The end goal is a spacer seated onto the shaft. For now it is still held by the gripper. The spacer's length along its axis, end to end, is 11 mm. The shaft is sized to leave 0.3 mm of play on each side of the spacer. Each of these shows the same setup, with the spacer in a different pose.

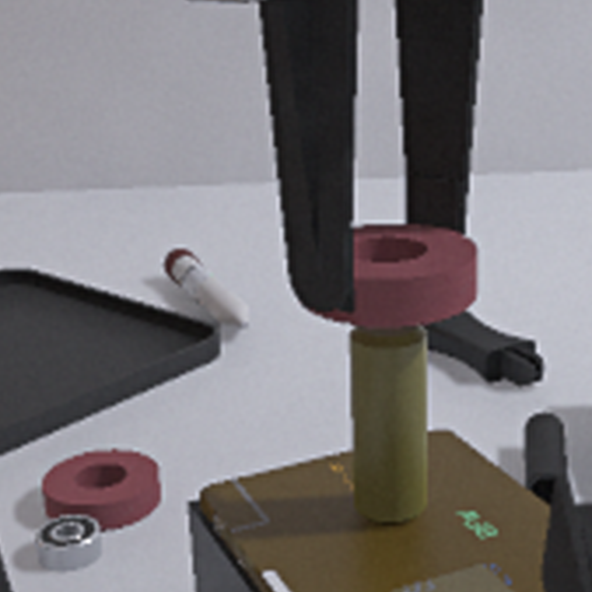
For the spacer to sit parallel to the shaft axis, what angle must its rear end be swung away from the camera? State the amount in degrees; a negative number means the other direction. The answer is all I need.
0
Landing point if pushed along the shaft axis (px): (387, 325)
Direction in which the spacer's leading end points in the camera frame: [0.02, 0.93, 0.38]
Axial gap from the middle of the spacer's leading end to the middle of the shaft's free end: 7 mm

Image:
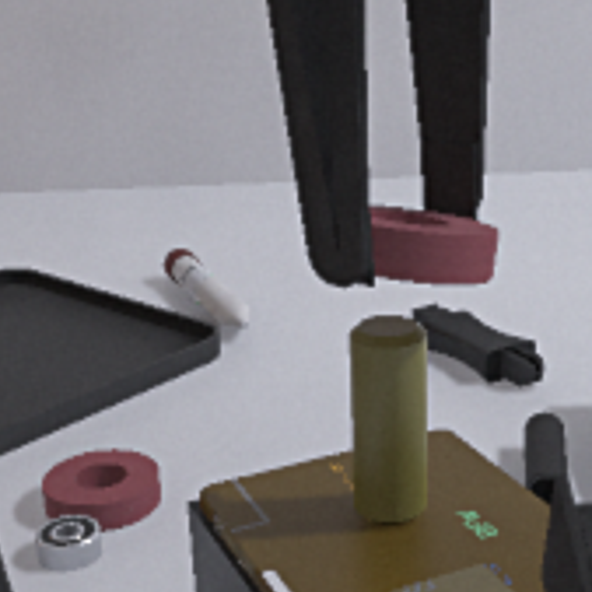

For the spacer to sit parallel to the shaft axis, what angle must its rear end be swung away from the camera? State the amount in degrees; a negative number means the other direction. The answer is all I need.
-9
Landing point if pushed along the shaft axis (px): (403, 324)
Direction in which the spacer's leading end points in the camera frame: [-0.12, 0.97, 0.23]
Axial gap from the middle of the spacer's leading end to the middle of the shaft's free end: 14 mm

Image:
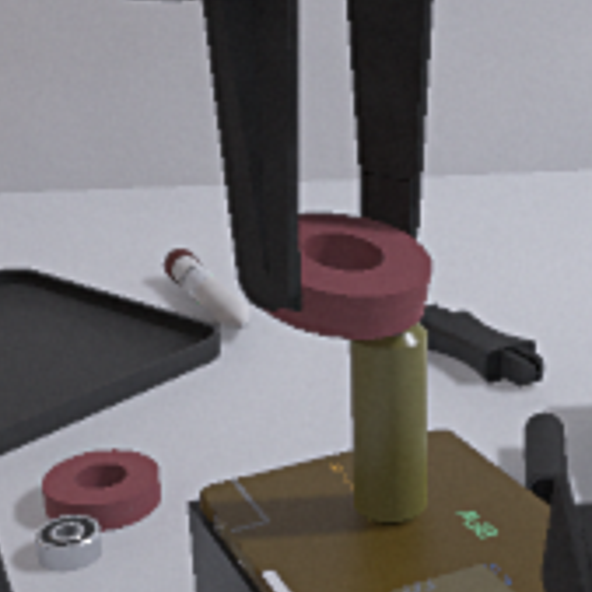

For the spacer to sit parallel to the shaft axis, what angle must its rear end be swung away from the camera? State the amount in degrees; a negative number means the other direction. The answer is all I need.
+8
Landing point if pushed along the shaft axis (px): (337, 326)
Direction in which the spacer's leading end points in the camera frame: [-0.14, 0.85, 0.50]
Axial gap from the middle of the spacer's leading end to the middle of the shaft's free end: 8 mm

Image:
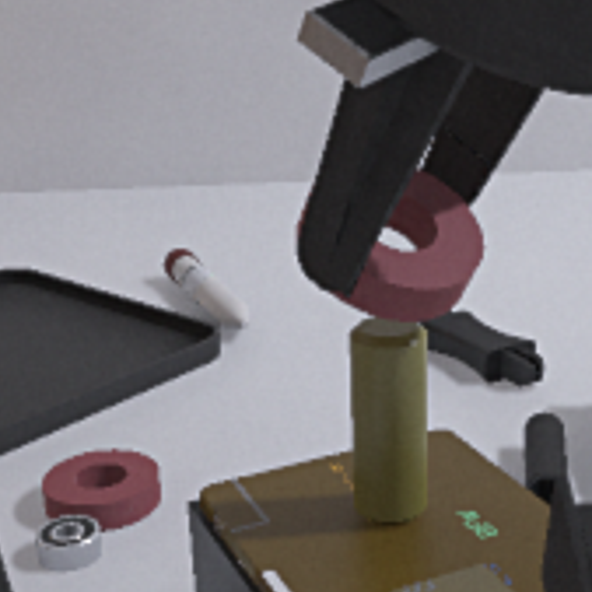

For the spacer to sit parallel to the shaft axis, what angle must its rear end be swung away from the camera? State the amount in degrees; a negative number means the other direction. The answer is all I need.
+25
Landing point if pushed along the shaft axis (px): (383, 323)
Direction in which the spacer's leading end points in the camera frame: [-0.30, 0.64, 0.71]
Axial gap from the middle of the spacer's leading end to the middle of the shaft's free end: 16 mm

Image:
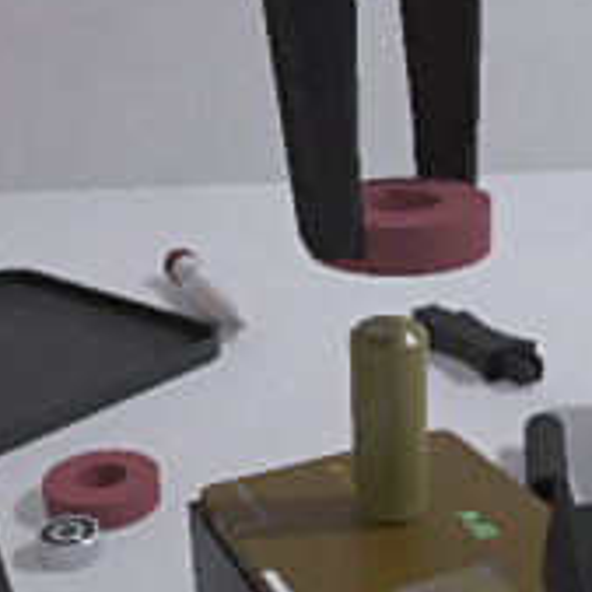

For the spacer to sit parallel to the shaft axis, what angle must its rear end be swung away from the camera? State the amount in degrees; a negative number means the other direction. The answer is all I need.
0
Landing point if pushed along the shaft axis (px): (400, 328)
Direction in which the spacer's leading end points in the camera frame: [0.02, 0.93, 0.38]
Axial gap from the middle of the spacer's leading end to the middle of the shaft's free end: 19 mm

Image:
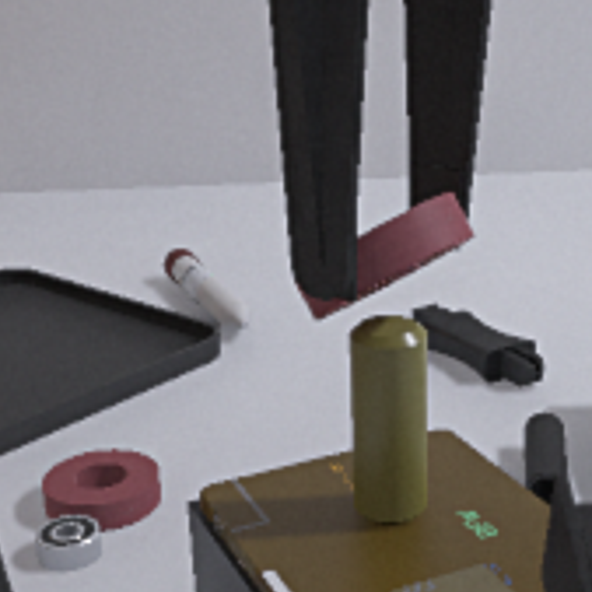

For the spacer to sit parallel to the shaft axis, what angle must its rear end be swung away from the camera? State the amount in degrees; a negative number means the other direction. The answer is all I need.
-22
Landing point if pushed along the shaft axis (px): (395, 327)
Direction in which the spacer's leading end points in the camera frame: [0.47, 0.88, -0.01]
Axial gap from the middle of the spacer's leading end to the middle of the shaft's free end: 11 mm

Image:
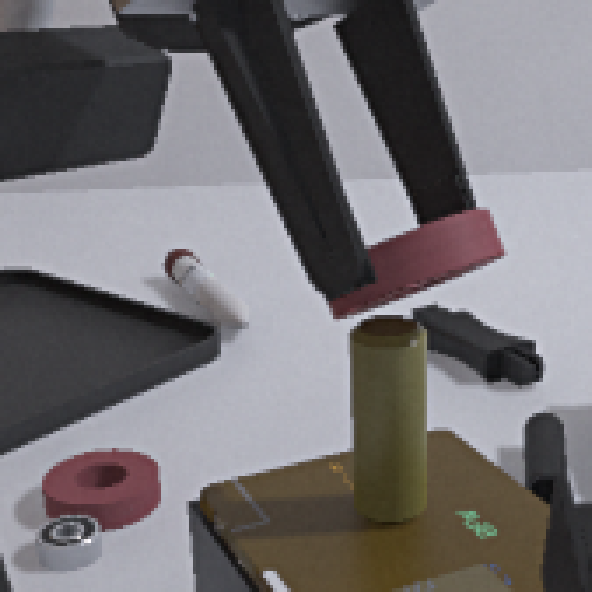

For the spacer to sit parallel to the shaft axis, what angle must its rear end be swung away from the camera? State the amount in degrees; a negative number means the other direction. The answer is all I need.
-23
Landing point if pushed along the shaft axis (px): (420, 333)
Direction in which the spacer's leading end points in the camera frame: [0.35, 0.94, -0.03]
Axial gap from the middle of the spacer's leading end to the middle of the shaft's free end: 11 mm

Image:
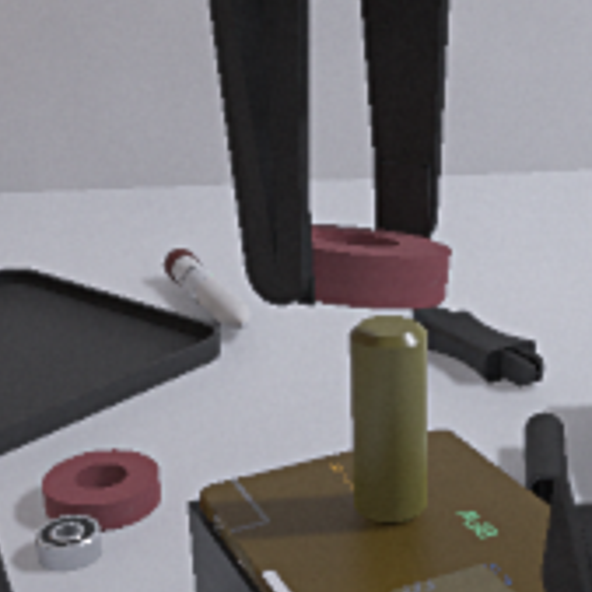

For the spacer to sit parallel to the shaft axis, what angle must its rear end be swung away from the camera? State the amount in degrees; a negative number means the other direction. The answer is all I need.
-9
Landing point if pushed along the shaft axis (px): (352, 350)
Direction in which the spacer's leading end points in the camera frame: [-0.10, 0.97, 0.23]
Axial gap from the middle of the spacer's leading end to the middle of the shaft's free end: 14 mm
